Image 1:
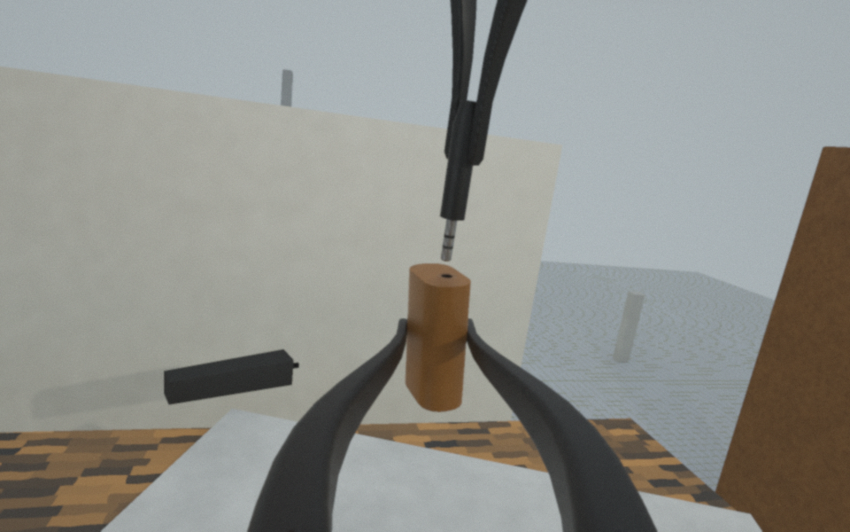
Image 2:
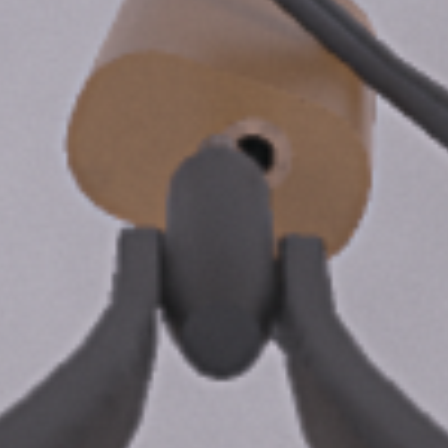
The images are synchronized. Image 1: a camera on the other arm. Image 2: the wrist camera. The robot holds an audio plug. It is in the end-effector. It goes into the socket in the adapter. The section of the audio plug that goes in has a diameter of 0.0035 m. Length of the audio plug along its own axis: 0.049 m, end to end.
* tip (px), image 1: (445, 260)
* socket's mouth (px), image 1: (447, 276)
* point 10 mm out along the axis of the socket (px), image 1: (448, 245)
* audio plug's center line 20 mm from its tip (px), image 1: (455, 198)
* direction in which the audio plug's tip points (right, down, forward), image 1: [-0.13, 0.94, 0.31]
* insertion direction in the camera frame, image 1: [-0.05, 0.96, 0.29]
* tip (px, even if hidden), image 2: (217, 153)
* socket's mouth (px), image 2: (253, 156)
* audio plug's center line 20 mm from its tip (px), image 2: (219, 219)
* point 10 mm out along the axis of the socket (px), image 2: (245, 192)
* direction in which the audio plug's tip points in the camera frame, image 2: [0.06, -0.19, 0.98]
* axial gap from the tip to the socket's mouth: 4.3 mm
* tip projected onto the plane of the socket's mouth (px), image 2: (221, 138)
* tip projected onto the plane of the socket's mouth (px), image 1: (444, 273)
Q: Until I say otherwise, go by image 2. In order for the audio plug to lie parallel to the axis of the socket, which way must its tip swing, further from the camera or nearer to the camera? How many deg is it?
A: 4 degrees nearer
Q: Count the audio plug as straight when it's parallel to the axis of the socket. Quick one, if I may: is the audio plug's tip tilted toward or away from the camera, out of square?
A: Away
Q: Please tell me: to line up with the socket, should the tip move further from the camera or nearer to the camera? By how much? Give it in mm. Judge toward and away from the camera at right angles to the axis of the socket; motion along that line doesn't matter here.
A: 0.9 mm further
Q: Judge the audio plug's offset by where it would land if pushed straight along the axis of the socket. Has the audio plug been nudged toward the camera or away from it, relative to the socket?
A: Toward it
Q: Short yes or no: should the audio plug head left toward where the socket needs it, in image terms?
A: No
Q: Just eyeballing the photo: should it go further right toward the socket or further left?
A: It should go further right.
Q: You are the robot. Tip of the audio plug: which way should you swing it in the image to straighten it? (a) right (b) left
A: a
